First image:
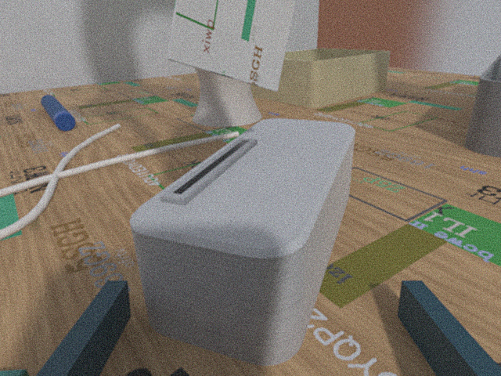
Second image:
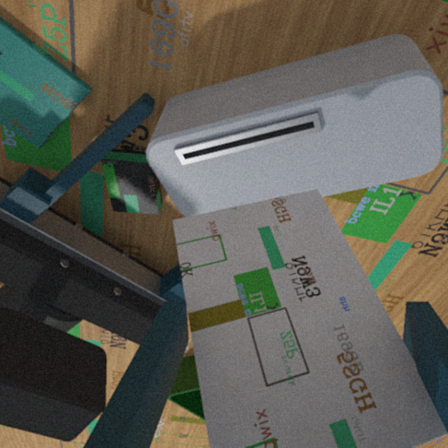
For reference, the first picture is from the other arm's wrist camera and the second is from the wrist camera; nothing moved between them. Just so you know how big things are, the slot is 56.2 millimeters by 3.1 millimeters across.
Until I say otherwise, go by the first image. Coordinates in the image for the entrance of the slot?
(217, 162)

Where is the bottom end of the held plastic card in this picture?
(232, 78)

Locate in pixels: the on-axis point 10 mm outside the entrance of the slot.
(215, 135)

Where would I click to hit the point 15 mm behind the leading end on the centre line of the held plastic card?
(240, 30)

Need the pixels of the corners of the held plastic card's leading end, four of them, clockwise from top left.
(171, 60), (173, 60), (275, 91), (273, 91)

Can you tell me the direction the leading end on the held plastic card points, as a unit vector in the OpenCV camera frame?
[-0.18, 0.96, 0.20]

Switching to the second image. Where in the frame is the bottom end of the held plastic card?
(247, 204)

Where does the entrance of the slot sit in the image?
(246, 141)

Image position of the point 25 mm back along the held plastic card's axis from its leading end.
(267, 257)

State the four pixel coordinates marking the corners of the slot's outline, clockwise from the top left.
(181, 154), (313, 121), (314, 127), (185, 159)

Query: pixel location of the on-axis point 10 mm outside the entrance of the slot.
(244, 155)

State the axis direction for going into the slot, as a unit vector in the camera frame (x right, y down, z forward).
[0.00, -0.67, 0.74]

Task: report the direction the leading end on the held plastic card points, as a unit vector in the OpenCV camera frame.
[-0.30, -0.66, 0.68]

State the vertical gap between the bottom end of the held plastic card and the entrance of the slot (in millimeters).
30

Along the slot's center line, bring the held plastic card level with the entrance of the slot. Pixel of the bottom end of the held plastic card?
(252, 155)

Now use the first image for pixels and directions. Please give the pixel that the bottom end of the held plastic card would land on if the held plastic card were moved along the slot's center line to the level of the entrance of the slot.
(236, 164)

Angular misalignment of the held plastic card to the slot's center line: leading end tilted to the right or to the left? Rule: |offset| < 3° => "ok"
Left

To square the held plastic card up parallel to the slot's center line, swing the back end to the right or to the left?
Left

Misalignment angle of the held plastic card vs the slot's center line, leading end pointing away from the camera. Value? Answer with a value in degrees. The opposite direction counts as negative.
-12

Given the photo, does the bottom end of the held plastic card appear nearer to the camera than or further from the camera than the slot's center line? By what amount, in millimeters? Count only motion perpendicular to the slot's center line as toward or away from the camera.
3 mm nearer

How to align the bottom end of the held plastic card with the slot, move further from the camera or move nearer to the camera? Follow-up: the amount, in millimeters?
3 mm further

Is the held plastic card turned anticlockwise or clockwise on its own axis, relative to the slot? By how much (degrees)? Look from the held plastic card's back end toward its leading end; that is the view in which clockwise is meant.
16° clockwise

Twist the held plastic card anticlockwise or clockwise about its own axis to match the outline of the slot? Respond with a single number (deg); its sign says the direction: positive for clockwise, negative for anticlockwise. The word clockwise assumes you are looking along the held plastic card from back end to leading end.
-16
